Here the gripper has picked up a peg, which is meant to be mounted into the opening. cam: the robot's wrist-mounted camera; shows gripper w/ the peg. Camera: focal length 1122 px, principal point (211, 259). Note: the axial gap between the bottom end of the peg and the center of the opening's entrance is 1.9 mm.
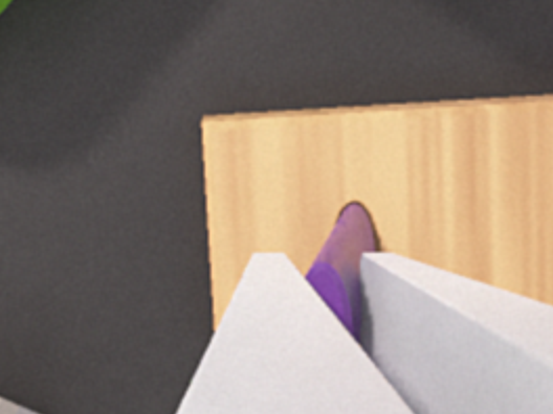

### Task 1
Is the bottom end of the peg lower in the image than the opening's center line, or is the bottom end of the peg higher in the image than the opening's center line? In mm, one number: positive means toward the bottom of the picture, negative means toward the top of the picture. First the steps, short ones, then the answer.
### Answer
Leading end at (353, 261), opening at (356, 262)
Gap along the axis ≈ 1.9 mm
Pushed straight in, it lands at (352, 259)
Its miss has a component of 3.4 px toward the top of the picture
Scale that way ≈ 6.17 px/mm
Offset = 3.4 / 6.17 = 0.6 mm
Answer: -0.6
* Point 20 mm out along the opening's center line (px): (374, 288)
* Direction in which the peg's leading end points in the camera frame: [0.18, -0.15, 0.97]
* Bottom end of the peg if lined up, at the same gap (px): (358, 264)
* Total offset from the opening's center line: 0.9 mm
